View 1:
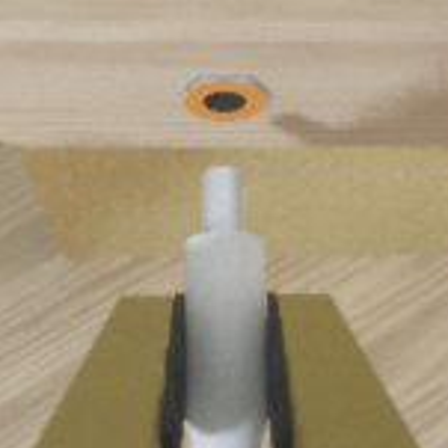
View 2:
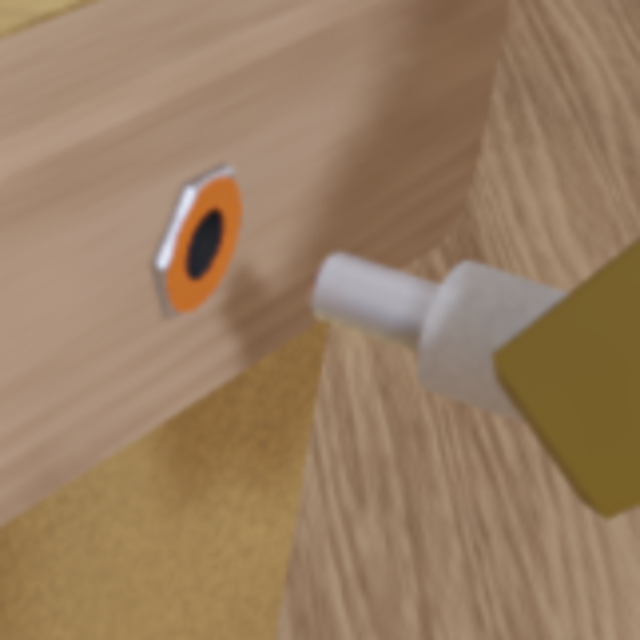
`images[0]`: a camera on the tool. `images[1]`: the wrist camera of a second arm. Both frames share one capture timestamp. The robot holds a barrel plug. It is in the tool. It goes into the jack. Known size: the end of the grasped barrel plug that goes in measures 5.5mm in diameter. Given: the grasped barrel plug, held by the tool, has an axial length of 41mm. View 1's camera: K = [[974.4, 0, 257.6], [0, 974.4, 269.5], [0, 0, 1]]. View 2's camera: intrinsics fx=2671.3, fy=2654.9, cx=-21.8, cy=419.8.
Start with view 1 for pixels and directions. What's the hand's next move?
It's lined up and straight, so push it straight in.
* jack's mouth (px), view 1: (224, 102)
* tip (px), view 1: (223, 169)
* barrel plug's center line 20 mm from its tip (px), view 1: (225, 309)
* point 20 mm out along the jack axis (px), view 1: (225, 234)
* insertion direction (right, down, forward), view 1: [-0.02, -0.94, 0.33]
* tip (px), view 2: (320, 282)
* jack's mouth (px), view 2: (204, 244)
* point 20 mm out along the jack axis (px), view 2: (429, 321)
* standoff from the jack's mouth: 10.6 mm
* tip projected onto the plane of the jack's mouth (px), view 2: (203, 242)
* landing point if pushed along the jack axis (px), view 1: (223, 101)
